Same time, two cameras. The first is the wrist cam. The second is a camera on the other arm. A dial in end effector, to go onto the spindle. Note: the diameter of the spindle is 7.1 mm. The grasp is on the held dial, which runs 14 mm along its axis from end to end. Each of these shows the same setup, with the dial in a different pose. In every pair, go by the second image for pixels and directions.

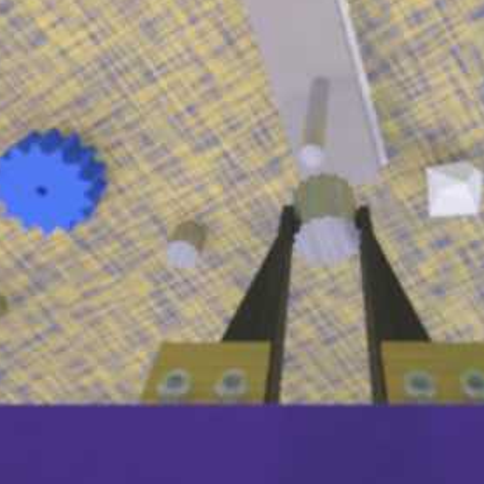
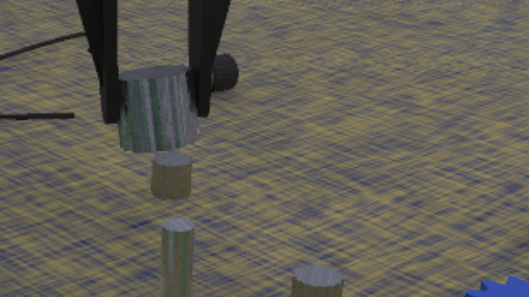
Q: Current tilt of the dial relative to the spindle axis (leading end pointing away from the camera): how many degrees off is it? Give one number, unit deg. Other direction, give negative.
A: -6

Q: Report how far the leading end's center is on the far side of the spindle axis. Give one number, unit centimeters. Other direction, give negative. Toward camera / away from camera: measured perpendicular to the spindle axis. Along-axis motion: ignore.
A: 0.02

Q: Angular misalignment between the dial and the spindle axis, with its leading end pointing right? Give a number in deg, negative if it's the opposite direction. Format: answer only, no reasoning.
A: 8

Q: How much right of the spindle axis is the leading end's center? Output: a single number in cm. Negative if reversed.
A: -0.43

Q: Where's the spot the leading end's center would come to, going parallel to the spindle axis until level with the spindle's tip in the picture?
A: (158, 223)

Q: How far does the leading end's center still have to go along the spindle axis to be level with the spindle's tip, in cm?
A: 1.81 cm

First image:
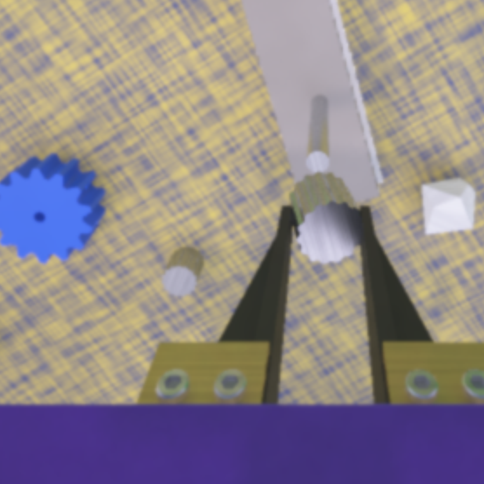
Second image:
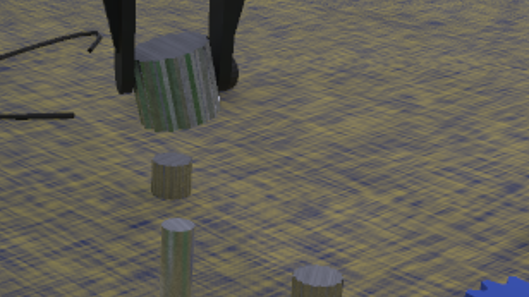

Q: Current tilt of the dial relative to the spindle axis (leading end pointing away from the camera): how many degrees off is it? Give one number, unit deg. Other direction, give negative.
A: 3

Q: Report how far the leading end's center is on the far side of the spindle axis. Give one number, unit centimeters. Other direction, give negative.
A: -0.21

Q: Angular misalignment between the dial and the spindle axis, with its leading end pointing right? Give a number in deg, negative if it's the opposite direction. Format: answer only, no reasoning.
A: 13

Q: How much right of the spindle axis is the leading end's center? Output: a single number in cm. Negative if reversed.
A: -0.02

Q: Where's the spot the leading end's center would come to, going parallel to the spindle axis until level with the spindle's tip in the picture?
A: (177, 228)

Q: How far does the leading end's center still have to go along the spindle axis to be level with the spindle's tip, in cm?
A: 2.47 cm
